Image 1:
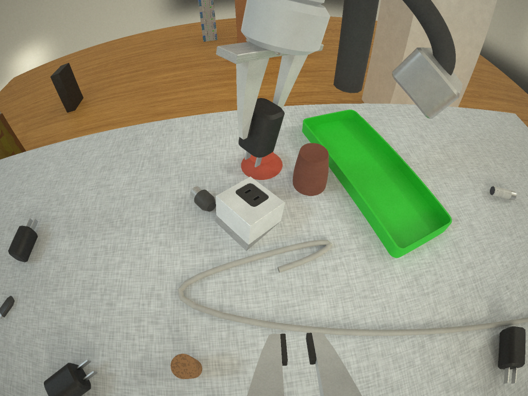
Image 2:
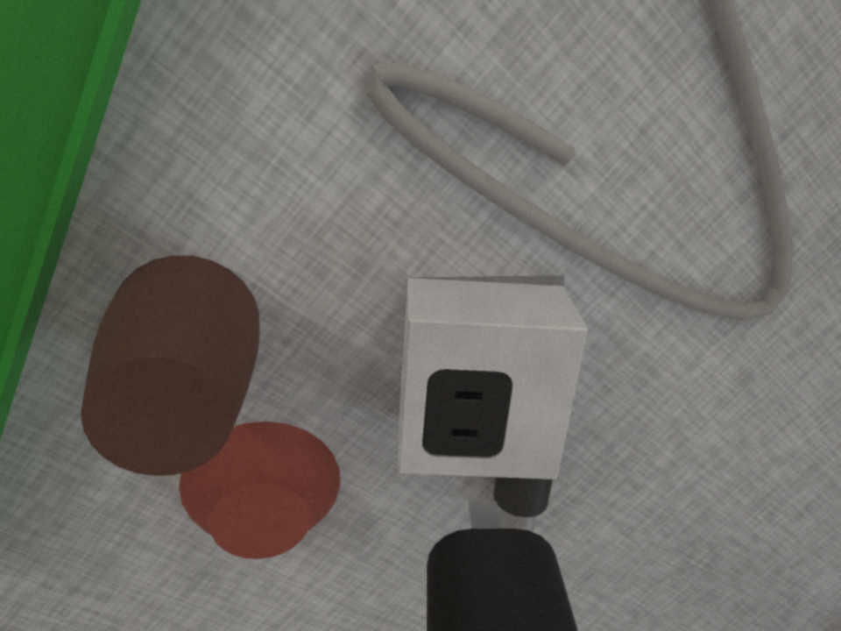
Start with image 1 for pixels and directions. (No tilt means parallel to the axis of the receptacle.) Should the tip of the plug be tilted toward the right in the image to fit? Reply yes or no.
yes
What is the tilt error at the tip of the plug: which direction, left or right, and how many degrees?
Left, 5.8°
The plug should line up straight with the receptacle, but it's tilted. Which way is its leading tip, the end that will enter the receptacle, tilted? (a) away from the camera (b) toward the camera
a
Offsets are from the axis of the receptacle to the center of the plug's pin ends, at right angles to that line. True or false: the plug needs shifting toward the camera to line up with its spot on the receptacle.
True
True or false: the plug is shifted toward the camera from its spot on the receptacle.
False
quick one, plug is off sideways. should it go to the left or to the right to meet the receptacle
to the right
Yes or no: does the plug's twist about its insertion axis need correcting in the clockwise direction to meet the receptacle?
Yes
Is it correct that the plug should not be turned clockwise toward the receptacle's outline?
No
